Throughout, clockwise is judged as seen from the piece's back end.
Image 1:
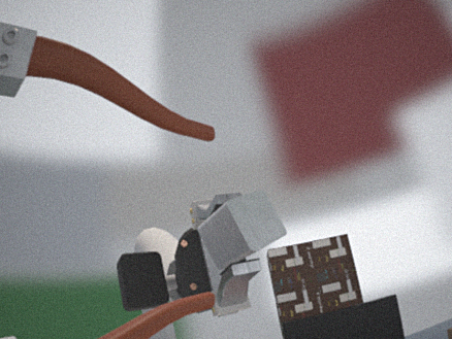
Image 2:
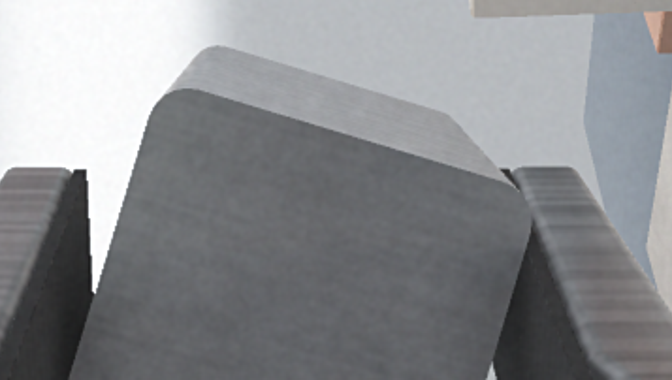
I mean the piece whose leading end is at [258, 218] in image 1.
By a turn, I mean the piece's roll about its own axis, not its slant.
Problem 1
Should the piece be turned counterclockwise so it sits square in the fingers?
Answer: yes

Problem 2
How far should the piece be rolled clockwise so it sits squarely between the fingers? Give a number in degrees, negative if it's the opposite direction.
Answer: -17

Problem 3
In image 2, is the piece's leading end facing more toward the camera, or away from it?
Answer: away
